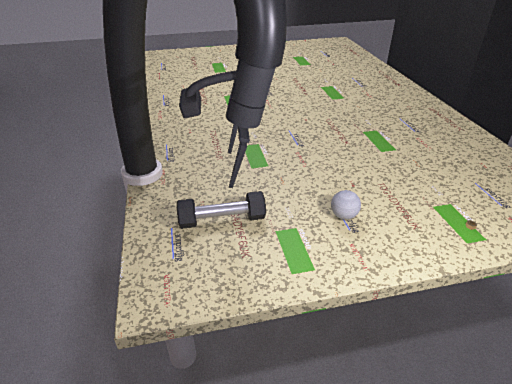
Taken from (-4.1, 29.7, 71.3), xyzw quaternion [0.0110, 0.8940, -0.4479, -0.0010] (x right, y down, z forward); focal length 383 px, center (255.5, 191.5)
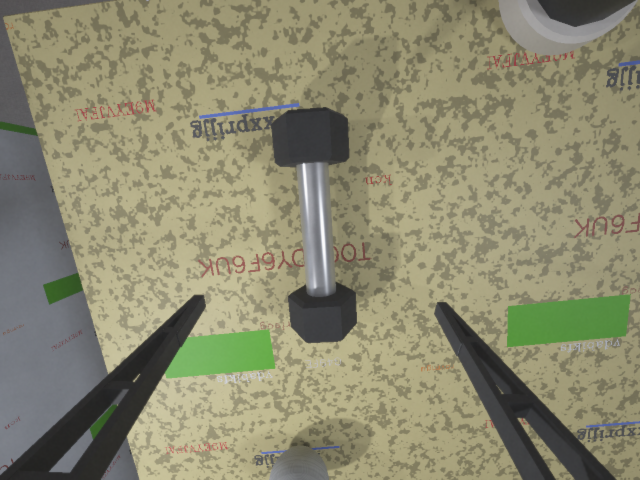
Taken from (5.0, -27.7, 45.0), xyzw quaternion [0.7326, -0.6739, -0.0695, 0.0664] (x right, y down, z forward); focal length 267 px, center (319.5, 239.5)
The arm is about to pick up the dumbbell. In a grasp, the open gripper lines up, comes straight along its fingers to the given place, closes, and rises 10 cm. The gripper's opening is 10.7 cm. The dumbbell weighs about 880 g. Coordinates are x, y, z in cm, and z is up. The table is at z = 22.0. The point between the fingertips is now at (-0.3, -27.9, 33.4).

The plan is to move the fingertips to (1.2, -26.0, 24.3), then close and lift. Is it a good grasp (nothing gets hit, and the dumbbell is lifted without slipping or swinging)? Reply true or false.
true
